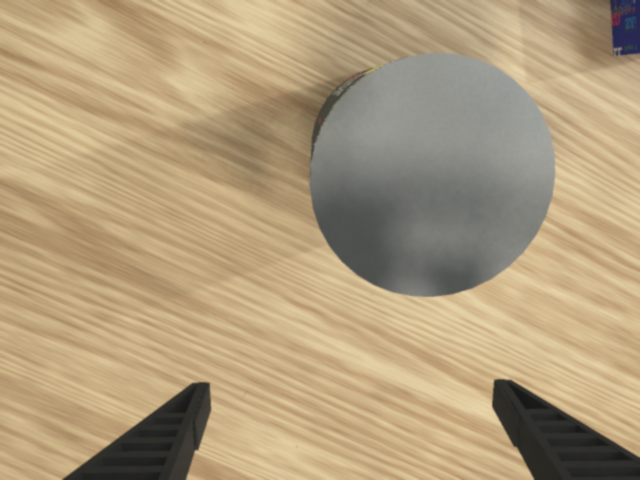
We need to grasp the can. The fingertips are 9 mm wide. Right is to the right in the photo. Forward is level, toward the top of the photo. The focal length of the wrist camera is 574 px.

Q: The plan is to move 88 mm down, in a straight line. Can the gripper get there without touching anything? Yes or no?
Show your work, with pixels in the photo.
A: Path of the gripper's tip: [351, 394] to [339, 289]
Height above the table: 134 mm to 46 mm
Nothing is in the way.
Answer: Yes
